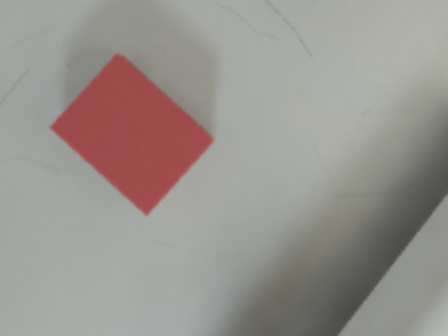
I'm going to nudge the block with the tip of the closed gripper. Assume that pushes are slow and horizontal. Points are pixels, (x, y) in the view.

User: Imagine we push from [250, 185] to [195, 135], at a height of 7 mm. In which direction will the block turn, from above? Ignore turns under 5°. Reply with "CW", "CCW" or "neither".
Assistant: CCW
